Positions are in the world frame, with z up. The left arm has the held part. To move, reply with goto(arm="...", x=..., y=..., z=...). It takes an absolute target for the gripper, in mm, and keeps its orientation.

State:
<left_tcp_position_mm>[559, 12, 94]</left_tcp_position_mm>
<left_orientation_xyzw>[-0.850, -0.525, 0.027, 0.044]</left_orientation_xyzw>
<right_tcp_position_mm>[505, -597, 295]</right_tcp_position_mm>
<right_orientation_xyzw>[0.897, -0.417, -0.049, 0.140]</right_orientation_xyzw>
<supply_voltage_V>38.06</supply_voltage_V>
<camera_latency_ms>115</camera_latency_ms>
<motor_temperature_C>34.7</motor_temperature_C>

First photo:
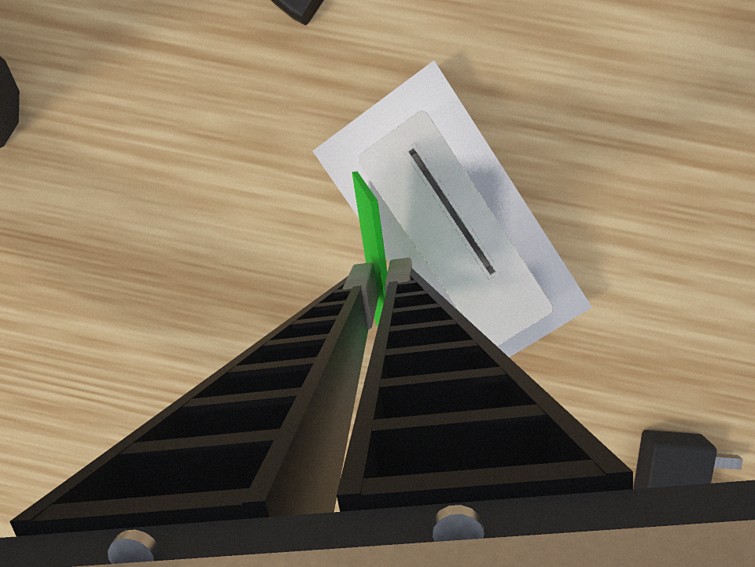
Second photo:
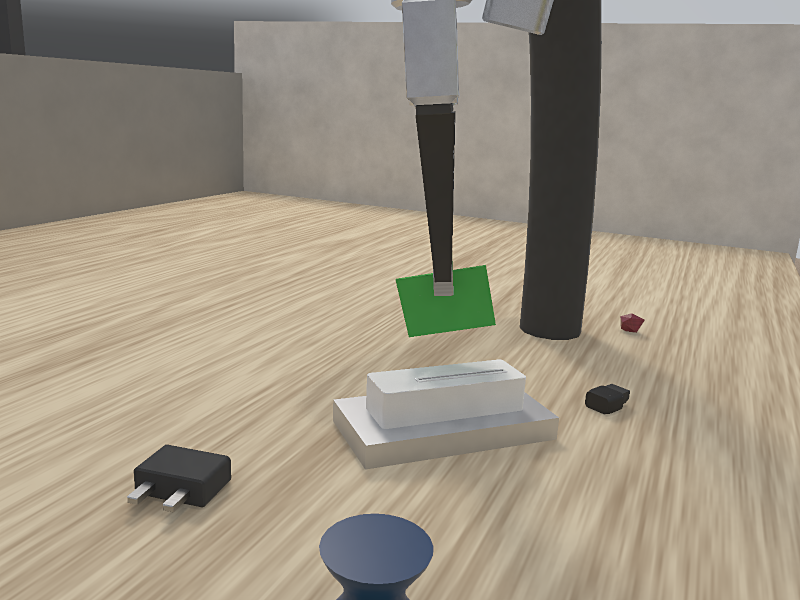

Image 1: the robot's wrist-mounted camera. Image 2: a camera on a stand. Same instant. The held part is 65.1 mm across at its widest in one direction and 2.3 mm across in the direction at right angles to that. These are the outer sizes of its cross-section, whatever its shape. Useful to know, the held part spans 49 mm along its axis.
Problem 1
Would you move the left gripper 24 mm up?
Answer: goto(arm="left", x=559, y=12, z=118)
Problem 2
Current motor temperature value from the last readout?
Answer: 34.7 C
